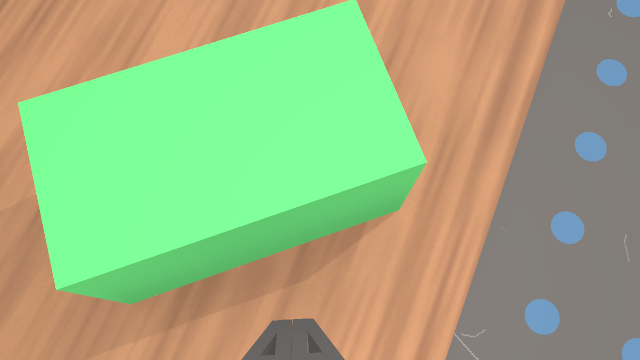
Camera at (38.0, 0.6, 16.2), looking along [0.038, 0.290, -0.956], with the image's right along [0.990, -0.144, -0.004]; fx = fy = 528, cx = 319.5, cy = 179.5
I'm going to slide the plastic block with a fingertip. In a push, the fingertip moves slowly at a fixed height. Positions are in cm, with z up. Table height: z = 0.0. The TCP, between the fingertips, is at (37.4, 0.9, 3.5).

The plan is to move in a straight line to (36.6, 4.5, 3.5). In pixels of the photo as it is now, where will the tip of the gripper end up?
(244, 188)

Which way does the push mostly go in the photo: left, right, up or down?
up

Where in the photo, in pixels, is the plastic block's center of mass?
(234, 163)

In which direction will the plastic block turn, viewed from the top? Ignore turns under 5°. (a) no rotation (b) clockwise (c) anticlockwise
a

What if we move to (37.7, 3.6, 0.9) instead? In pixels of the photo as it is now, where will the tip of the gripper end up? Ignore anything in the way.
(297, 236)

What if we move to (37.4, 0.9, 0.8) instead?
(298, 334)
